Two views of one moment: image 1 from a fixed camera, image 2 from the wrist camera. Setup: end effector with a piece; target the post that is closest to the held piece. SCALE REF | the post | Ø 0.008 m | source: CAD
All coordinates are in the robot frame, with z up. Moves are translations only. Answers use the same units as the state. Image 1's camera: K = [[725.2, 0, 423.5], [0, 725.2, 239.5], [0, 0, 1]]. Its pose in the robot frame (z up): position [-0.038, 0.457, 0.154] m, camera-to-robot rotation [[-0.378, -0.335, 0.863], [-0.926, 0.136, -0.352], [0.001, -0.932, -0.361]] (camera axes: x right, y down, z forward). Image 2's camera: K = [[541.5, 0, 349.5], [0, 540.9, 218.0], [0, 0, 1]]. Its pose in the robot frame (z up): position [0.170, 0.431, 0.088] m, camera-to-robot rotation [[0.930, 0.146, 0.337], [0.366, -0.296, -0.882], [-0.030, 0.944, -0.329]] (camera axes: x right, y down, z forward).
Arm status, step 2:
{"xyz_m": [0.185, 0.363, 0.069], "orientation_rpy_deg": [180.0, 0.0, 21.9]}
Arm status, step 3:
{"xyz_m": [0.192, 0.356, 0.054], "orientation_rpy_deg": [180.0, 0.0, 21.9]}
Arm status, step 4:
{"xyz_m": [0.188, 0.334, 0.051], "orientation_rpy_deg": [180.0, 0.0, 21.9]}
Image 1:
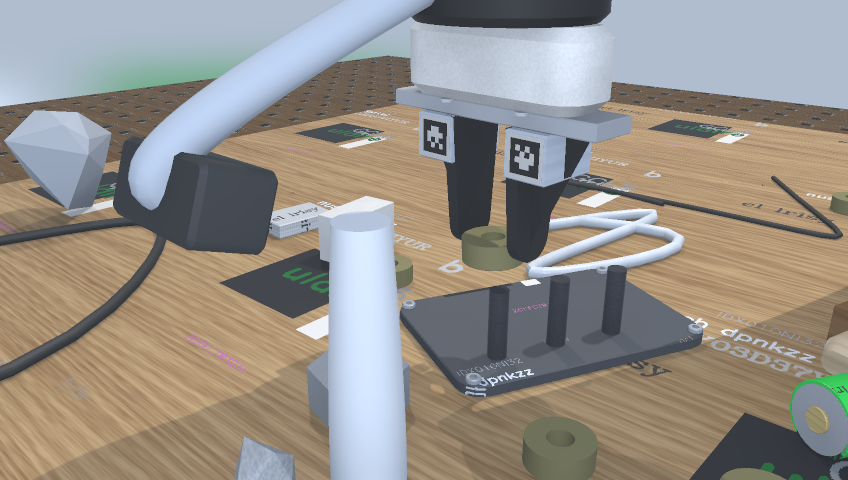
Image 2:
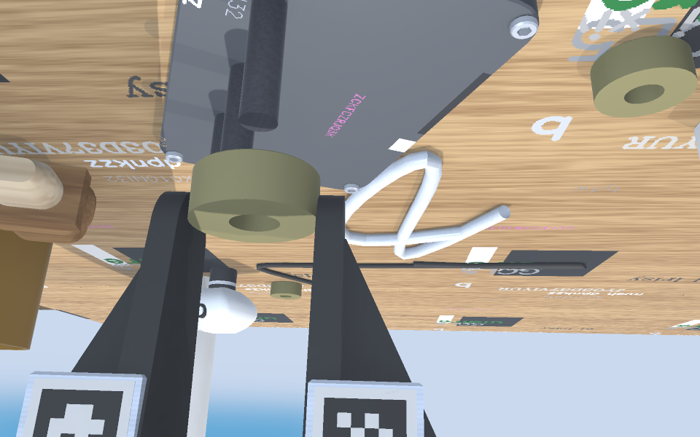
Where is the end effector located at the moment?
[0.188, 0.334, 0.051]
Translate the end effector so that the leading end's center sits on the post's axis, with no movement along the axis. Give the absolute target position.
[0.188, 0.331, 0.051]
